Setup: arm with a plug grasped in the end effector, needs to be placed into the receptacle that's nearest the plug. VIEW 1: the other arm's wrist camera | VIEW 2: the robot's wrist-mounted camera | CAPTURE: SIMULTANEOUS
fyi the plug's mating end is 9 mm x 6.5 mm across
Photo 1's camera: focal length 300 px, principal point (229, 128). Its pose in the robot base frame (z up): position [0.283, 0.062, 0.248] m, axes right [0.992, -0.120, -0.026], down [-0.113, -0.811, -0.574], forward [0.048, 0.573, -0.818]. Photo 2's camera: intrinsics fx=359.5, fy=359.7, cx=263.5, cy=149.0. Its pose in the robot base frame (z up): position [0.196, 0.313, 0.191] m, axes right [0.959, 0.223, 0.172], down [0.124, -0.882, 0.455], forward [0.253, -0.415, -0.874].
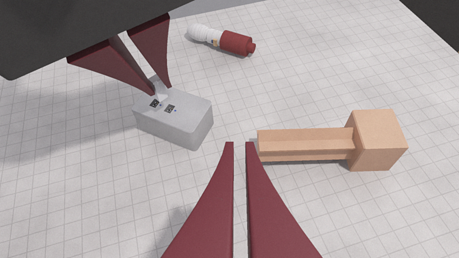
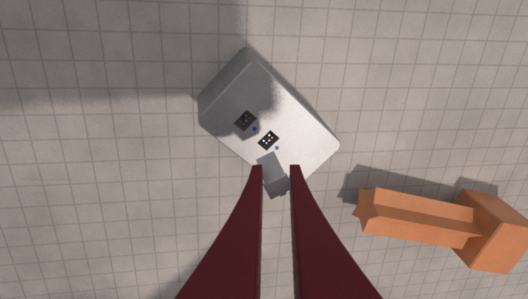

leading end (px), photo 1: (161, 97)
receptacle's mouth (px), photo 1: (169, 108)
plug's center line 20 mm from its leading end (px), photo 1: (156, 81)
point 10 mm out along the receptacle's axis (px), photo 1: (167, 101)
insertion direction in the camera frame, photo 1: [0.03, 0.57, 0.82]
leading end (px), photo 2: (267, 160)
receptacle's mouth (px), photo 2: (268, 140)
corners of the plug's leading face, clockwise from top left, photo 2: (255, 159), (273, 150), (279, 161), (261, 170)
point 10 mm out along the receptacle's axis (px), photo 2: (272, 149)
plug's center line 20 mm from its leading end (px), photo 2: (276, 182)
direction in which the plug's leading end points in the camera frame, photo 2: [-0.18, -0.42, 0.89]
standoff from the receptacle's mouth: 18.0 mm
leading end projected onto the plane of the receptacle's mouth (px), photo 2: (261, 143)
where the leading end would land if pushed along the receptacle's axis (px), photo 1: (165, 110)
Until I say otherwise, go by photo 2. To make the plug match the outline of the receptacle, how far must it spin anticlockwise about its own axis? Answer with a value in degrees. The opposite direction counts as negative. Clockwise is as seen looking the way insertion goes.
21
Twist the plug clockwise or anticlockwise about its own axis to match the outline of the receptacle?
anticlockwise
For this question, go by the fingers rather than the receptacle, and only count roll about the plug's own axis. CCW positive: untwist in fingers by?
-24°
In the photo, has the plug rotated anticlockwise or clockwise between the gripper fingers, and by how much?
It has rotated 24° anticlockwise between the fingers.
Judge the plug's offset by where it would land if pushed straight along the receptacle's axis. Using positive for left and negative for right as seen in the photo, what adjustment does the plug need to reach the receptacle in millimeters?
-3.9 mm
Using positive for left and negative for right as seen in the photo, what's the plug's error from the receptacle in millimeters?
+3.9 mm
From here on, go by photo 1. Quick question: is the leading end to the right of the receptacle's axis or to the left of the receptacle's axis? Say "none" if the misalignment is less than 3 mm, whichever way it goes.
left
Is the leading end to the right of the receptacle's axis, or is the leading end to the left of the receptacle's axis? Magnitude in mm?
left, 3.7 mm
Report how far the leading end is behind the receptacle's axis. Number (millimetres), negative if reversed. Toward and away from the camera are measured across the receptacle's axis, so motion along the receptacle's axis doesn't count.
-1.2
